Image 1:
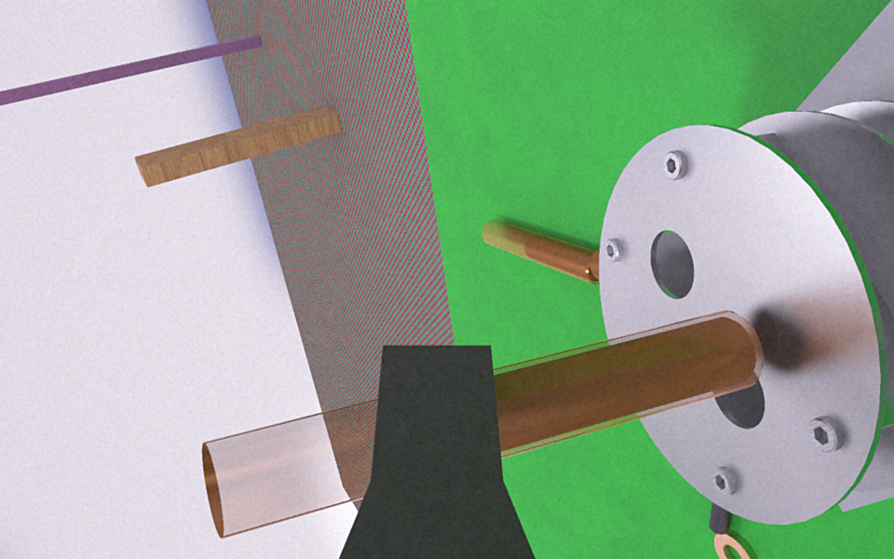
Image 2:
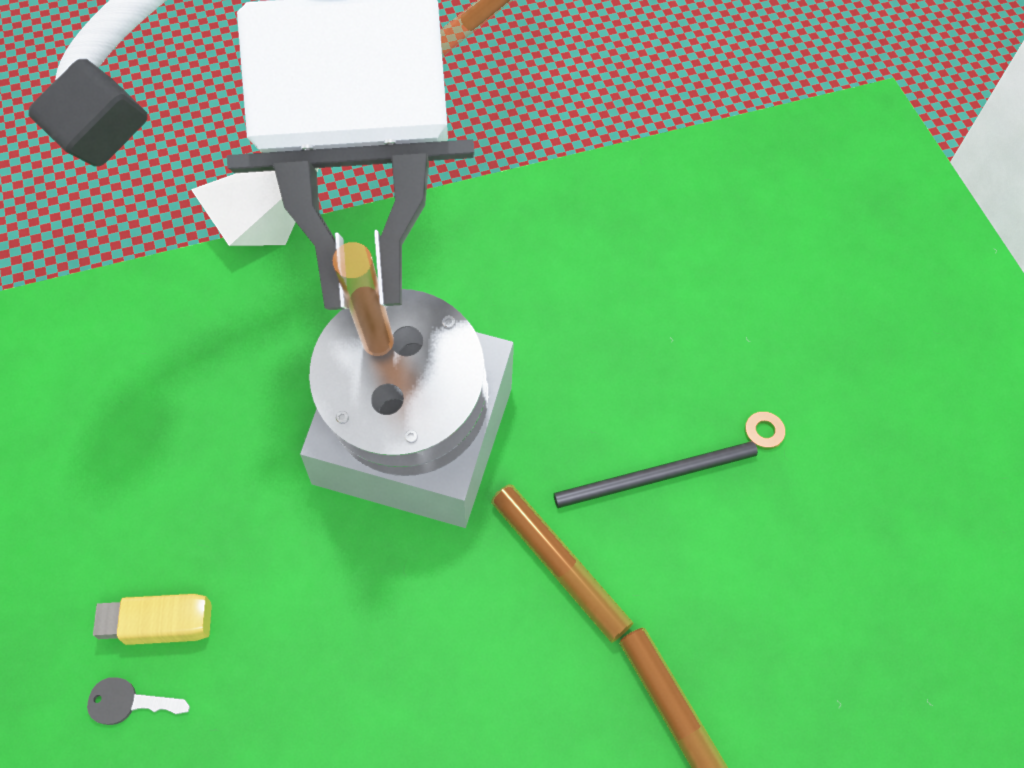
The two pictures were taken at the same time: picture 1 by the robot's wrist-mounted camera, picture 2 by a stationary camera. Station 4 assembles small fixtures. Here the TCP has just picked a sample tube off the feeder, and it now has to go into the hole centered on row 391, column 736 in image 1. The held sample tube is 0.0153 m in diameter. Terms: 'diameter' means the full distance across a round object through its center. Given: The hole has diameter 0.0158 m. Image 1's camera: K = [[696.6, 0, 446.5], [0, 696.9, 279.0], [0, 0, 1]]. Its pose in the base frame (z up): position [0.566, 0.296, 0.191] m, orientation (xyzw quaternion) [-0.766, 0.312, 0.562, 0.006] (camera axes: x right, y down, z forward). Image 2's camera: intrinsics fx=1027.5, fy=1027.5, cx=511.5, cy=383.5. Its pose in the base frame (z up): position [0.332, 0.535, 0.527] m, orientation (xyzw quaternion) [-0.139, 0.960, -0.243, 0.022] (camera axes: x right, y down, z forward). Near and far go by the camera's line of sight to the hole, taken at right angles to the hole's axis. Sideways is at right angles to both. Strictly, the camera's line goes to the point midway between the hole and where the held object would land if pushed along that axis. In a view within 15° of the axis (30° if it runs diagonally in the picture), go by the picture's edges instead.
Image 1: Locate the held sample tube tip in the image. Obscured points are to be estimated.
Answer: (738, 347)
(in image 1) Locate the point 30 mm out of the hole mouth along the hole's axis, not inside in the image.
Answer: (609, 426)
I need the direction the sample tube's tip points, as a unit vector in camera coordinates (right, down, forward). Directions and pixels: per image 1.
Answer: [0.95, -0.20, 0.25]
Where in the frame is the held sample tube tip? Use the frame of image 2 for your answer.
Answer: (378, 341)
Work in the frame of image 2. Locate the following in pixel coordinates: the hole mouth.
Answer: (407, 341)
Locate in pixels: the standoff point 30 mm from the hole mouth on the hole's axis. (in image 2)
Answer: (398, 318)
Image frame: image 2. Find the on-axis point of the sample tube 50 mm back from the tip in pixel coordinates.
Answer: (366, 304)
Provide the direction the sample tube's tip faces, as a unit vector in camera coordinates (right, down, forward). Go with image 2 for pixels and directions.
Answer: [-0.02, 0.29, 0.96]
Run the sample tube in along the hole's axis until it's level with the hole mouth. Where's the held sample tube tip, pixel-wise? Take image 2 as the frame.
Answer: (379, 344)
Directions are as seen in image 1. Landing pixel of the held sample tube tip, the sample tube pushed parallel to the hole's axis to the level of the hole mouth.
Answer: (756, 342)
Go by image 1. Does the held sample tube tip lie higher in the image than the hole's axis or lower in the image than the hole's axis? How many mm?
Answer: higher, 8.0 mm
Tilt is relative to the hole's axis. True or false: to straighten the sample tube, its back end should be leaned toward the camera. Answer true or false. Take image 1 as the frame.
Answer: true
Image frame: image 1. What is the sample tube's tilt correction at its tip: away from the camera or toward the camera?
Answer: The tip needs 3° away from the camera.
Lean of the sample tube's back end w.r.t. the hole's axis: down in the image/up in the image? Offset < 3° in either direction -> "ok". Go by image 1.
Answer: ok
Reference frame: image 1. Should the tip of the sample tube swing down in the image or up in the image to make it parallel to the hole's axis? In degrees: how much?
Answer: 0°
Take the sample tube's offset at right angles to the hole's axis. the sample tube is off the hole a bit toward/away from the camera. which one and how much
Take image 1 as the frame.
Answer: toward, 11.0 mm
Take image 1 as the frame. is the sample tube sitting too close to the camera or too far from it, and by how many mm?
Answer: too close to the camera, 11.0 mm
